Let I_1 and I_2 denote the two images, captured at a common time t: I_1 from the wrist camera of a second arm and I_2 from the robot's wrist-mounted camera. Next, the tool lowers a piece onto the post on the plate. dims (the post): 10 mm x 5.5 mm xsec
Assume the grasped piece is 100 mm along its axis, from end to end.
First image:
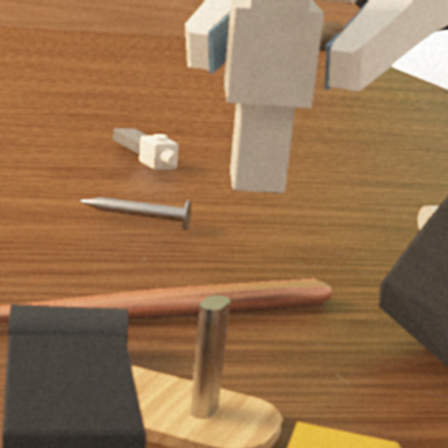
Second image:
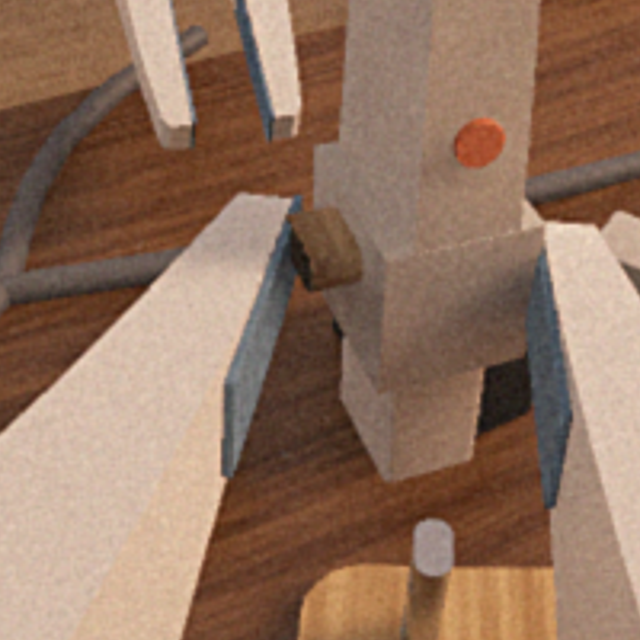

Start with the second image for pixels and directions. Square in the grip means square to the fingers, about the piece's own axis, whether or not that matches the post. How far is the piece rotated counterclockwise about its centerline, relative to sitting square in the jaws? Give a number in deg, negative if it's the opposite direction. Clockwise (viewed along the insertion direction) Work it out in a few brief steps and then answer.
Across its leading end, its midline runs from (361, 439) to (446, 416)
Square in the fingers, that would run from (358, 424) to (450, 431)
So it's rolled about 27° counterclockwise
Answer: 27
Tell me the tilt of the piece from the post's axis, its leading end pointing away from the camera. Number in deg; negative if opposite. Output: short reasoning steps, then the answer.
Leading end at (404, 428)
50 mm back along its center line: (434, 75)
If it were straight, that would be at (438, 88)
The difference has a component of 13.1 px farther from the camera
At about 5.55 px/mm, that's 13.1 / 5.55 = 2.4 mm
Its top leans asin(2.4 / 50) = 3° that way, so its leading end points closer to the camera
Answer: -3
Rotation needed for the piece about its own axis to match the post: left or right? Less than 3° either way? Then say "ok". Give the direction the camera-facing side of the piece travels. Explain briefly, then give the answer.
Across its leading end, its midline runs from (361, 439) to (446, 416)
Matched to the post, that would run from (358, 426) to (450, 429)
So it's rolled about 23° right
Answer: left
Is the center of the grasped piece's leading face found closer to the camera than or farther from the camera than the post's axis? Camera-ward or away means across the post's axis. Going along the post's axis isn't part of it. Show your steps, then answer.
The second image: leading end at (404, 428), post at (433, 547)
The first image: leading end at (256, 181), post at (215, 302)
Let g be the gap along the axis, d the offset away from the second image's camera, and s the offset to the right in the second image
s ≈ -5.9 mm
In the second image it looks 14.1 mm out along the axis: 0.57 g + 0.82 d + 0.03 s = 14.1
In the first image it looks 27.4 mm out along the axis: 0.94 g - 0.32 d + 0.15 s = 27.4
Solving: g = 29.1 mm, d = -2.8 mm
Answer: closer
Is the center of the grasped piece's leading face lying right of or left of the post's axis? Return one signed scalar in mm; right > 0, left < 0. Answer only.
-5.9
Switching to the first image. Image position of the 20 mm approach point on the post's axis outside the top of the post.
(223, 220)
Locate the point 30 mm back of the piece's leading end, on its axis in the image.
(271, 39)
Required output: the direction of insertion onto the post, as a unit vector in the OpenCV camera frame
[-0.07, 0.89, 0.44]
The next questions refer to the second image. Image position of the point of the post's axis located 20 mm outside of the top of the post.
(447, 462)
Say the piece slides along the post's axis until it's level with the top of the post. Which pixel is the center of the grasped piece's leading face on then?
(389, 557)
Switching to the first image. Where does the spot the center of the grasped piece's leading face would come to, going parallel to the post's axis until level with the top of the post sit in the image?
(242, 305)
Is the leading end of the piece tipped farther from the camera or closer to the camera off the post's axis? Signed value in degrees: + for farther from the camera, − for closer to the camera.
3
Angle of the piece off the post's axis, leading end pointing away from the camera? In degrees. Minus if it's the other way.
3
